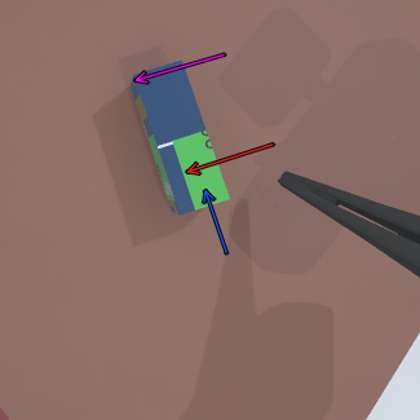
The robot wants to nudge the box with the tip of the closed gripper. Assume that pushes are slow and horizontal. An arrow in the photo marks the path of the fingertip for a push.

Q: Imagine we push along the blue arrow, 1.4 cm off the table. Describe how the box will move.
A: It slides along with almost no turn.
